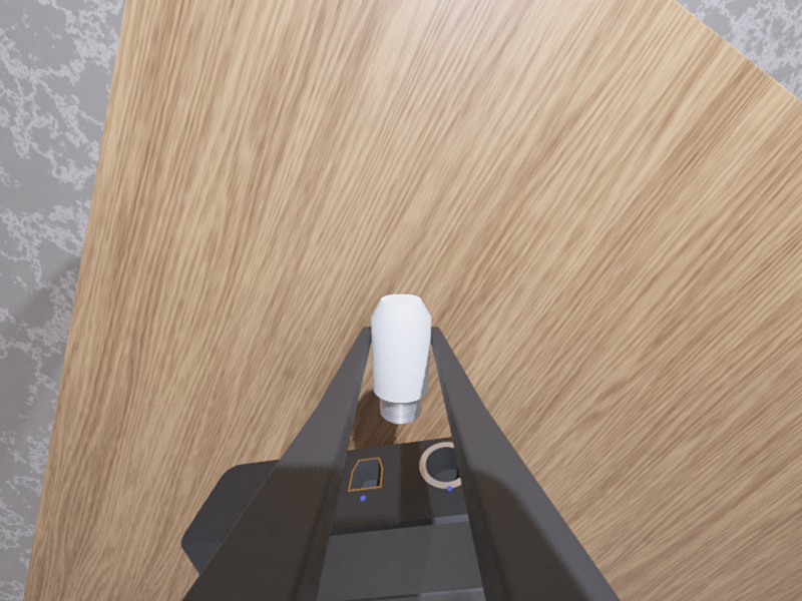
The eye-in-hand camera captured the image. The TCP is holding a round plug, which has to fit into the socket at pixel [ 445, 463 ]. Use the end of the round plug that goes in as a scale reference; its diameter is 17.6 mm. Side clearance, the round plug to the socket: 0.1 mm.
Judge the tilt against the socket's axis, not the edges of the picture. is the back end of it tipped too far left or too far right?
right
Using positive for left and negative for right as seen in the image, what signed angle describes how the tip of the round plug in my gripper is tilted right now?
11°
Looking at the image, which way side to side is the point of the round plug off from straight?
Left
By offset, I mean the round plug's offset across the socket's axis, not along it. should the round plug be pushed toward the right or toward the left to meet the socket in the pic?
toward the right
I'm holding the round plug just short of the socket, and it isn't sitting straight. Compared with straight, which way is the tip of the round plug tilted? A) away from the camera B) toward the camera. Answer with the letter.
B
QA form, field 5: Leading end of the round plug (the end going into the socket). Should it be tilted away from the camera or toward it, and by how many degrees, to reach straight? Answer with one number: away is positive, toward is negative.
3°
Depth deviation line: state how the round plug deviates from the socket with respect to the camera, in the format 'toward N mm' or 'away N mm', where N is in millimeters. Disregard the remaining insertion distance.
away 6.8 mm
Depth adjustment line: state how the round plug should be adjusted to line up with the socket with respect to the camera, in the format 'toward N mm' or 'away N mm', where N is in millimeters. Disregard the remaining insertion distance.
toward 6.8 mm
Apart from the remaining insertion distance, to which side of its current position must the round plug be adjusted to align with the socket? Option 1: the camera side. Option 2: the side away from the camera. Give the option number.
1
